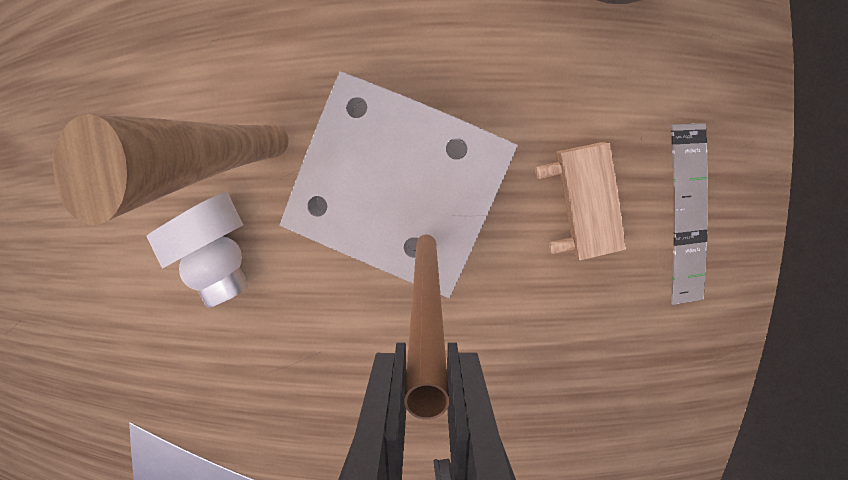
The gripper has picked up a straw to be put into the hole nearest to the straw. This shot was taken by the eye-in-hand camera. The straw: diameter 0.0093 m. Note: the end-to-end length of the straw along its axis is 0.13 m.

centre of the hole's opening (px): (414, 247)
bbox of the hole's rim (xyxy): [403, 237, 424, 258]
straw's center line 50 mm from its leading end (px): (426, 278)
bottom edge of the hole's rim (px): (414, 258)
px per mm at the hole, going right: 2.1
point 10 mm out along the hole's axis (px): (412, 252)
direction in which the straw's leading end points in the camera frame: [0.00, -0.23, 0.97]
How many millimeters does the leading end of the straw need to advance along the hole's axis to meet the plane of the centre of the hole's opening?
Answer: Hard to tell from nearly end-on: roughly 0 to 20 mm. A look from the side would help.
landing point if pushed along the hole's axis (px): (426, 243)
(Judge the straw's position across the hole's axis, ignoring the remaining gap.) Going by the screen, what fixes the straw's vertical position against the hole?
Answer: Bring it lower
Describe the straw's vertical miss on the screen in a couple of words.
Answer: Too far up
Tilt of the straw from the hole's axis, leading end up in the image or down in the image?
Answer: up
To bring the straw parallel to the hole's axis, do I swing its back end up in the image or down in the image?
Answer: up
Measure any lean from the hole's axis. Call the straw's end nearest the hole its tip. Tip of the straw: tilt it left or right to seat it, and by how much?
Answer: Right by 2°
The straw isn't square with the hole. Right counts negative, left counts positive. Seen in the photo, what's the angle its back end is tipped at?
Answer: -2°
